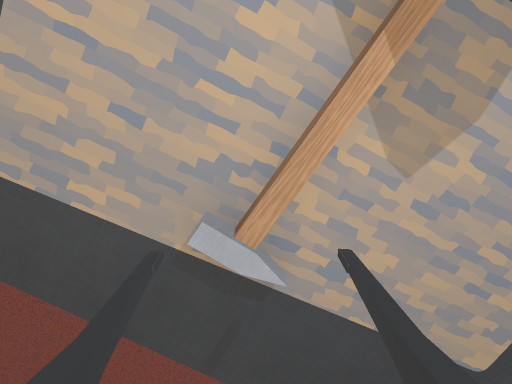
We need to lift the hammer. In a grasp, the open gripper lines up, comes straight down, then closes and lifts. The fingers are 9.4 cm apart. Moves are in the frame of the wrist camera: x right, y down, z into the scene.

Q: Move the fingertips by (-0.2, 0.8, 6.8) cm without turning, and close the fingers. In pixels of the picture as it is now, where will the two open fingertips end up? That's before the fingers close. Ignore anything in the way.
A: (189, 244) and (310, 243)

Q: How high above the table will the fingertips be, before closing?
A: 0.8 cm

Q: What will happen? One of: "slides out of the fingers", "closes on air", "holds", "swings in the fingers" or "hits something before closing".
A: holds
